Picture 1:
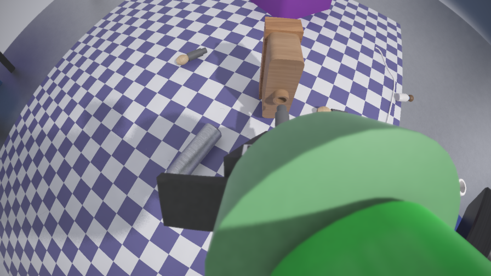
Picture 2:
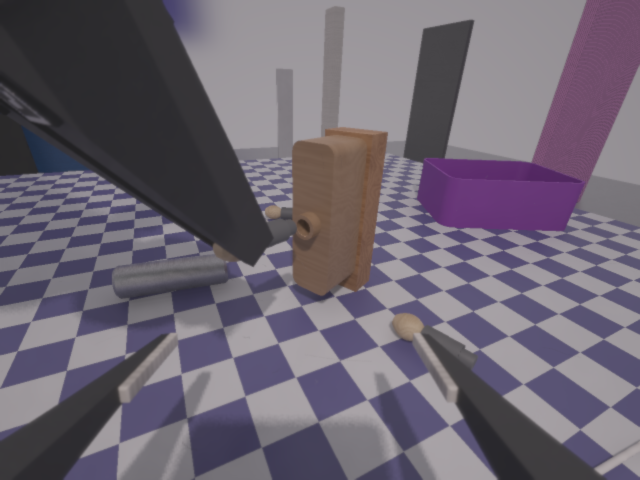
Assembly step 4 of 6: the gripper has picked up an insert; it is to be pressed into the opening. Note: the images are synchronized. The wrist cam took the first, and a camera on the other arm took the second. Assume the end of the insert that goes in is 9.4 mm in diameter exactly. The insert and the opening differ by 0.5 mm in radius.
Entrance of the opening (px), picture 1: (280, 100)
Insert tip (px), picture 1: (281, 107)
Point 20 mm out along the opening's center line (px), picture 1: (282, 118)
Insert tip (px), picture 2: (291, 227)
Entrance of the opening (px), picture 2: (303, 227)
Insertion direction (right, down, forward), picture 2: [0.61, -0.35, 0.72]
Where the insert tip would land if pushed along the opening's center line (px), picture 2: (302, 222)
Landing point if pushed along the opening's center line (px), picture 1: (280, 98)

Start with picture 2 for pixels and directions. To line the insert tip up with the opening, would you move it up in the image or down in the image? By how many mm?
3.2 mm down

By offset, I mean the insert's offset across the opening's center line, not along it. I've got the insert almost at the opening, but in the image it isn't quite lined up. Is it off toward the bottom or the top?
top

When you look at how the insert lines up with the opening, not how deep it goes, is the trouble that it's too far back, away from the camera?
No

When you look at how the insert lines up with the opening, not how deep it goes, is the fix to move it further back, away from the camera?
Yes

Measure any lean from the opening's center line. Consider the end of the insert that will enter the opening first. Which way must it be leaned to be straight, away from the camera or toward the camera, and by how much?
Toward the camera, 2.1°

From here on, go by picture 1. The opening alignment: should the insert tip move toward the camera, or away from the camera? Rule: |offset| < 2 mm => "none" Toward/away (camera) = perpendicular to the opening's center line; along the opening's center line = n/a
Away

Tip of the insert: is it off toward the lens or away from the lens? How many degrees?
Away from the lens, 5.2°

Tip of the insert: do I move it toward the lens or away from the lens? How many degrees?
Toward the lens, 5.2°
